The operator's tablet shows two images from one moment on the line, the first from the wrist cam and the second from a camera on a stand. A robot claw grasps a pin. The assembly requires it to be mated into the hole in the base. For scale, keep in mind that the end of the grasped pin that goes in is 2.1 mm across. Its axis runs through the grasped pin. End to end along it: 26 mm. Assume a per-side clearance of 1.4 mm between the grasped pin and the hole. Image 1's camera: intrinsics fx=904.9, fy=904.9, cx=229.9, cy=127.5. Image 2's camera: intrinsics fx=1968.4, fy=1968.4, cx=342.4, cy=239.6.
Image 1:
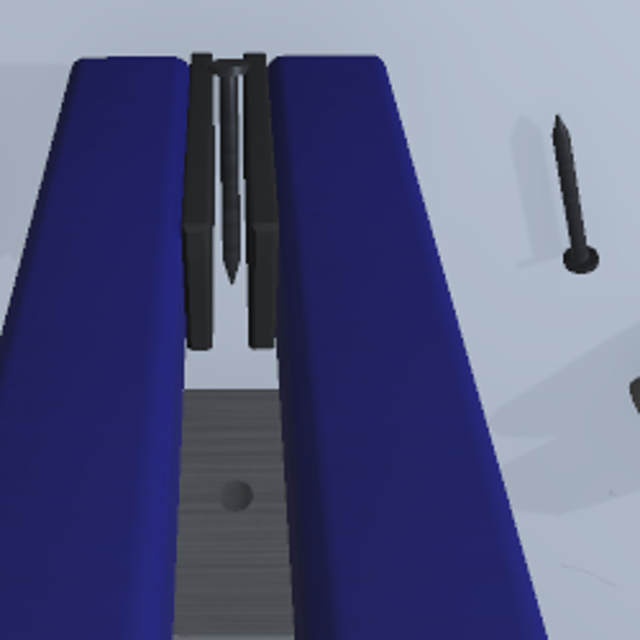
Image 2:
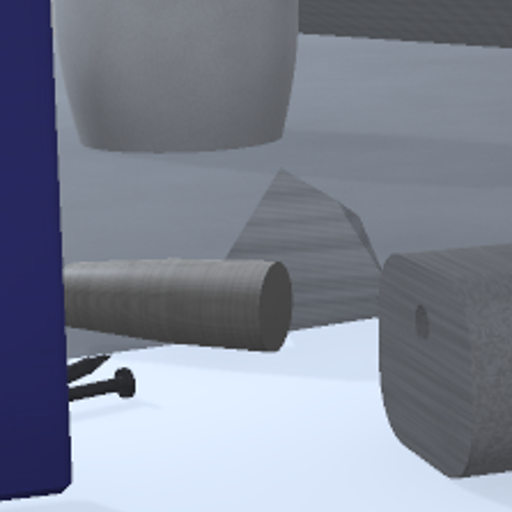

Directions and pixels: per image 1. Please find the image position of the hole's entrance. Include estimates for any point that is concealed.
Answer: (235, 495)

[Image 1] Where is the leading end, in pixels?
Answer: (232, 284)

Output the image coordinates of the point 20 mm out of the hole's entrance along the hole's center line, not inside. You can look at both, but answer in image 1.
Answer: (235, 404)

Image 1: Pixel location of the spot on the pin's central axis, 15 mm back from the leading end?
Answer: (229, 160)

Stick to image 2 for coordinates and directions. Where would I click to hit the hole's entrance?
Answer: (422, 323)

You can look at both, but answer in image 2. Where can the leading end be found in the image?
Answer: (111, 355)

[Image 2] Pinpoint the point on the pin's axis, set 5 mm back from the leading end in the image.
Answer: (74, 371)

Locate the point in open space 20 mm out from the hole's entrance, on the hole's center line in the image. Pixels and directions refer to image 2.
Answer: (277, 338)

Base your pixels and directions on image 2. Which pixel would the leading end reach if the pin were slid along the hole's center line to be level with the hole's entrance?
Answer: (422, 322)

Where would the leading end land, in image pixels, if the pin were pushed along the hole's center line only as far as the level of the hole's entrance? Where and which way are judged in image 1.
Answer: (233, 496)

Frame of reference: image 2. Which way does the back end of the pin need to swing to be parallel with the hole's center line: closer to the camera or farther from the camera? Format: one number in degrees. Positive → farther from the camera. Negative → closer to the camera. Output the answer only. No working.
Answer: -4

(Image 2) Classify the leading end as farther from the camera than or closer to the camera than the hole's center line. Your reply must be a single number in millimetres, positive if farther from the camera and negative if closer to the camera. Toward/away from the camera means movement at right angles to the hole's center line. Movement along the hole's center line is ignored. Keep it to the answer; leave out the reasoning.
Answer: -0.3
